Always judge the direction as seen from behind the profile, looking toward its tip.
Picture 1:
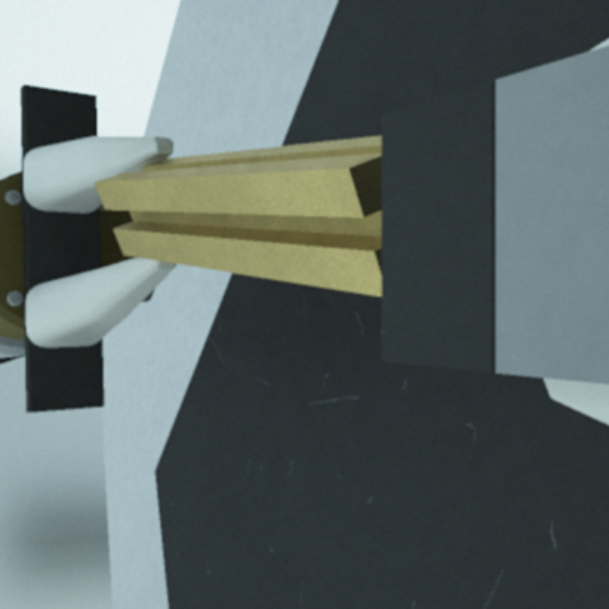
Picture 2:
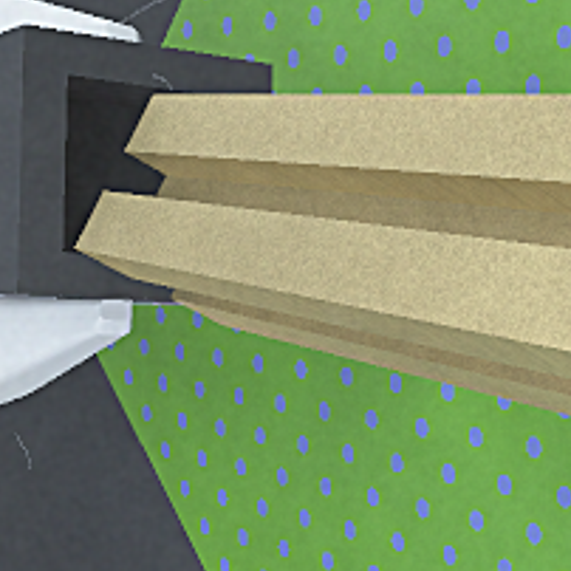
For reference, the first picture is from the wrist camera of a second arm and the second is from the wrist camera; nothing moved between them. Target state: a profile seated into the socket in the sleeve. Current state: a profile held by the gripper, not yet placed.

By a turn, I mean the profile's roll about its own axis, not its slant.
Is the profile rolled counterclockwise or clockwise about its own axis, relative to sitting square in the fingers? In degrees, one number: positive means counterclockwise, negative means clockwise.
-23
